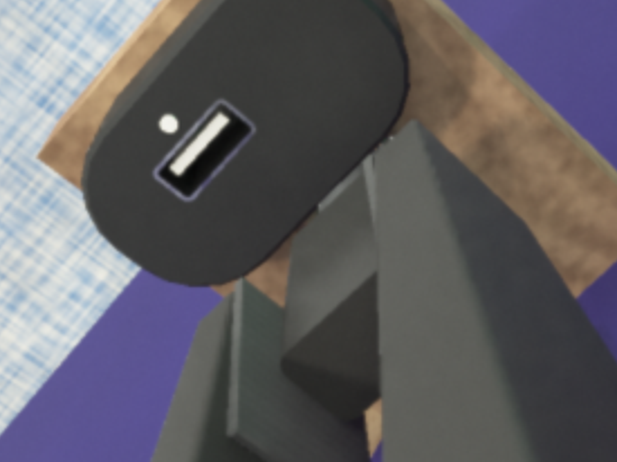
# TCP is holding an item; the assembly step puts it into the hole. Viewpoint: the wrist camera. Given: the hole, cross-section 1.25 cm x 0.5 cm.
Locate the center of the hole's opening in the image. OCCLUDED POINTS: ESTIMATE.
[204, 151]
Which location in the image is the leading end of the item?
[367, 182]
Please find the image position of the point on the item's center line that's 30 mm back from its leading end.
[371, 298]
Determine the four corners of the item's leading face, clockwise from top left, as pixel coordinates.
[317, 204], [390, 134], [418, 161], [345, 228]
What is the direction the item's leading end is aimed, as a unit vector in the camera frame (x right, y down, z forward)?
[-0.07, -0.46, 0.88]
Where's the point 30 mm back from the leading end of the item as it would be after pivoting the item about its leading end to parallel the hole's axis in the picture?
[380, 302]
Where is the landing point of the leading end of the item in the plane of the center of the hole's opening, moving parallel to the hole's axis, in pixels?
[364, 151]
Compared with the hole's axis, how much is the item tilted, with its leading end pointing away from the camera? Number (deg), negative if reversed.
1
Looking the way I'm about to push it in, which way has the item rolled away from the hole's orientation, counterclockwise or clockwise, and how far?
Clockwise, 2°.
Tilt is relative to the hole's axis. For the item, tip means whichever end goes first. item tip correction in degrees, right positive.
-2
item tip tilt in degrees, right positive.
2
